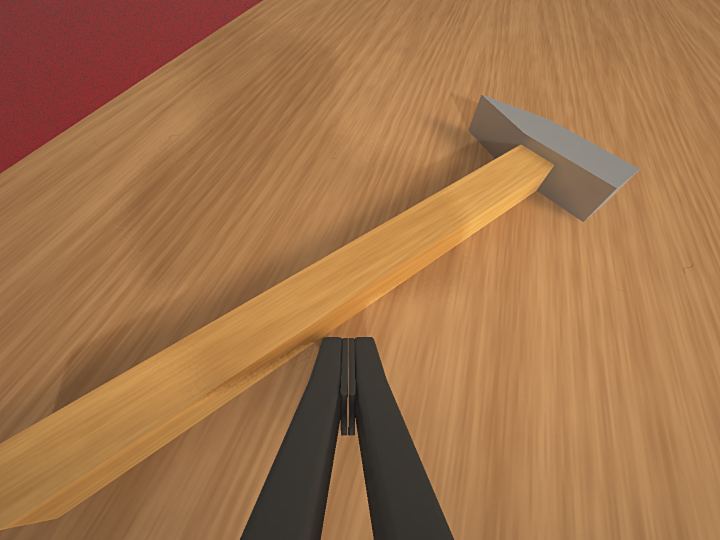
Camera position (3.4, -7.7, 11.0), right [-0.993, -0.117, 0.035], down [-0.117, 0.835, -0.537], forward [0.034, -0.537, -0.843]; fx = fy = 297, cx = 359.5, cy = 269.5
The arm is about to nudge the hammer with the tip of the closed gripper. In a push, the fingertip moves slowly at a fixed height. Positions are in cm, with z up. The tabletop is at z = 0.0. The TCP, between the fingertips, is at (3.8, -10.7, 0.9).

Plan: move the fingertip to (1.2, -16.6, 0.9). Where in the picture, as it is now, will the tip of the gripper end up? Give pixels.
(425, 231)

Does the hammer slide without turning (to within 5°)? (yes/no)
no
